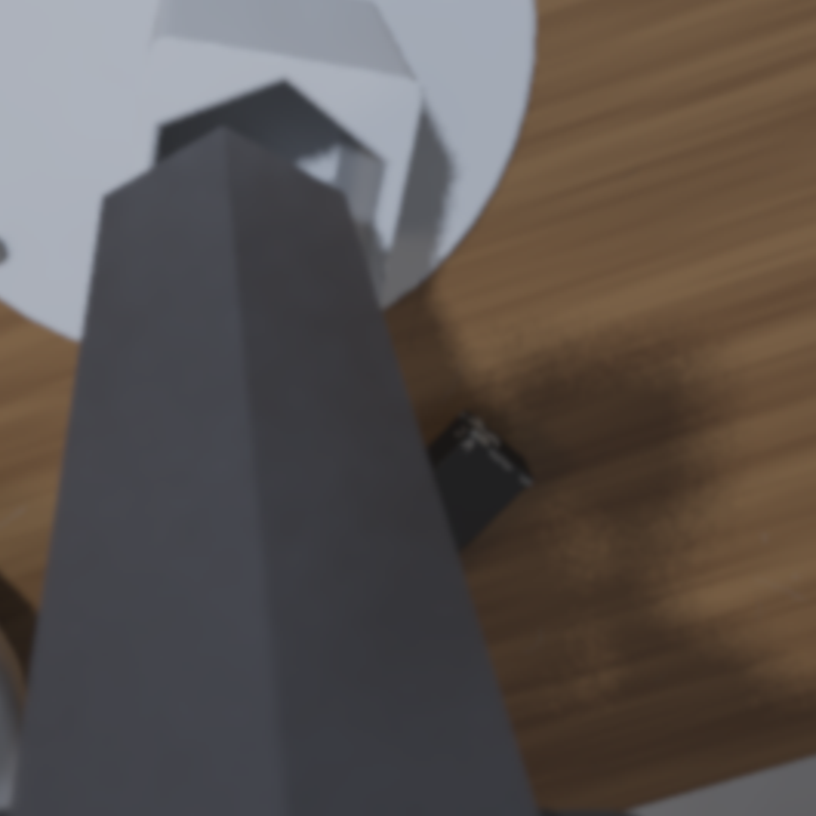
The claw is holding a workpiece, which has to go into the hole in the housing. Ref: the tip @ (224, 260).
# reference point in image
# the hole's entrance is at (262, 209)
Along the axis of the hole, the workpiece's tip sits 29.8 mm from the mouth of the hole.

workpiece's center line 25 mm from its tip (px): (229, 327)
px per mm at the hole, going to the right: 6.4
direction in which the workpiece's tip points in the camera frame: [-0.05, -0.41, 0.91]
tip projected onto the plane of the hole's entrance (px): (224, 200)
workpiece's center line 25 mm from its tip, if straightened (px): (225, 323)
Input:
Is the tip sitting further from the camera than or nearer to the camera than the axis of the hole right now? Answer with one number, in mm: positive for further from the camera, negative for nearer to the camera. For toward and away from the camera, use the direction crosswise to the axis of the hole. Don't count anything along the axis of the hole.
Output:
-1.7
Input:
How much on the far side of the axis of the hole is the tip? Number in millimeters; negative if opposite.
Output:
-1.7
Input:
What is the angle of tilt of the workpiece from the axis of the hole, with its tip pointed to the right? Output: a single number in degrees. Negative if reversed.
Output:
-1
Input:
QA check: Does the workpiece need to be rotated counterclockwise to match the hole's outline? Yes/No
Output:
No
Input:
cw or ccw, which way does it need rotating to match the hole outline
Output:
cw
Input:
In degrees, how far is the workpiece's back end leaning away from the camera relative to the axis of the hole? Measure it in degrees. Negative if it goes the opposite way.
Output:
+2
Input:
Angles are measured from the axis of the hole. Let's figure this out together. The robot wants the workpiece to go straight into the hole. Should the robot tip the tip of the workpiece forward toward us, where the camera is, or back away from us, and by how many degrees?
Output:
Back away from us, 2 degrees.
